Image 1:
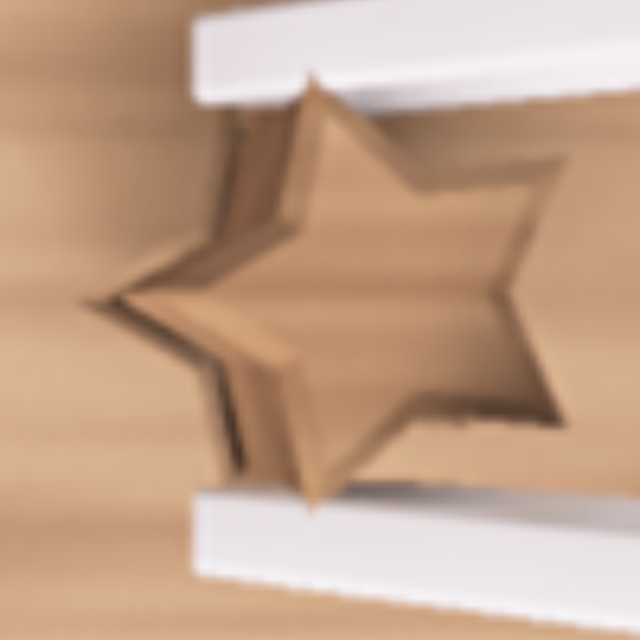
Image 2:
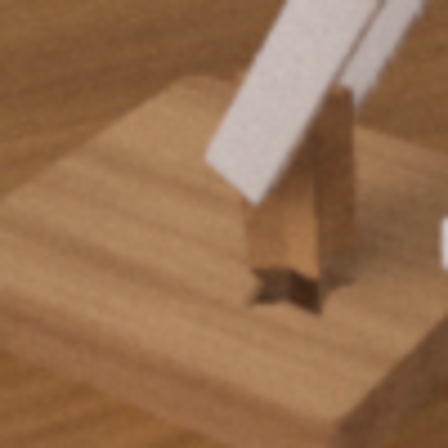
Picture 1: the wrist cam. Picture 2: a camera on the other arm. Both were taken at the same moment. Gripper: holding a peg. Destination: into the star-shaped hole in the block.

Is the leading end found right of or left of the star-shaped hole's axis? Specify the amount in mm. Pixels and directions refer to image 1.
0.0 mm
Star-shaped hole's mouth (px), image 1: x=295, y=299
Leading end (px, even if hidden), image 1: x=305, y=297
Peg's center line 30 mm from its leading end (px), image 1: x=372, y=293
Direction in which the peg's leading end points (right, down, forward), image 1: [-0.12, 0.00, 0.99]
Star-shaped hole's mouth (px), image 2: x=298, y=279
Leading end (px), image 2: x=297, y=252
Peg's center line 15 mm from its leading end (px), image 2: x=293, y=182
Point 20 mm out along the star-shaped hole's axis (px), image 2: x=293, y=187
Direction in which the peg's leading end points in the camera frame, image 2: [-0.04, 0.76, 0.64]
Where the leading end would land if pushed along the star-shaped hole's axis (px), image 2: x=298, y=278
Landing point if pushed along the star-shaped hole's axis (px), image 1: x=295, y=297
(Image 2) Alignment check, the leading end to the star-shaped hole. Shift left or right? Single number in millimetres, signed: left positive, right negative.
0.1
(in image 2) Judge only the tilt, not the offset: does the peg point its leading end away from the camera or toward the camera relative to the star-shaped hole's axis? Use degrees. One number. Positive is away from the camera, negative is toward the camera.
0
